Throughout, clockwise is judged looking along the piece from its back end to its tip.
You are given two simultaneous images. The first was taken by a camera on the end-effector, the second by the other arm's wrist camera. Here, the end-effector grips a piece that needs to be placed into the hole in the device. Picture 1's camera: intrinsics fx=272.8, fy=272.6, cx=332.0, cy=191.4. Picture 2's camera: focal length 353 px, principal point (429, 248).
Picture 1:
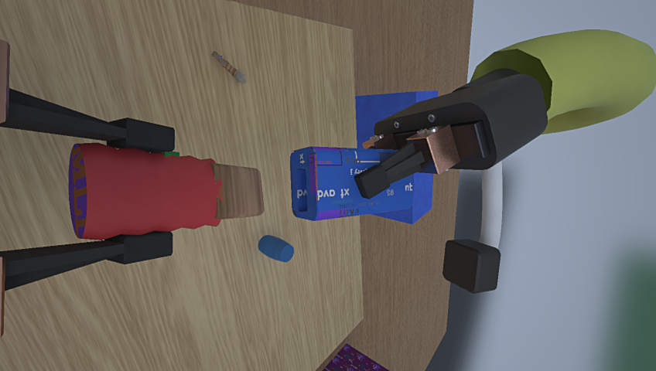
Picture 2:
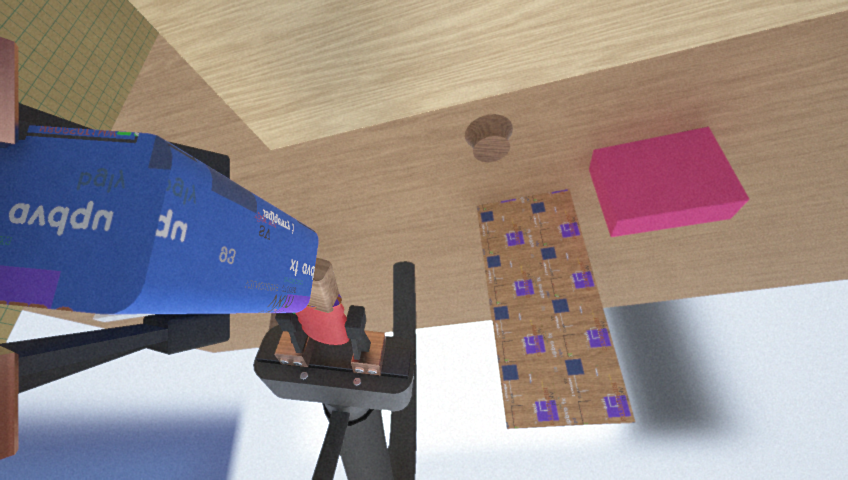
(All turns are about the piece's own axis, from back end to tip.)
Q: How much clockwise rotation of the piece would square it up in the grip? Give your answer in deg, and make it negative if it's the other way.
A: +9

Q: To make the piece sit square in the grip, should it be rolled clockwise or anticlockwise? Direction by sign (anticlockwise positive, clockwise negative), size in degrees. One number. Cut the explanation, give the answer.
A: -9
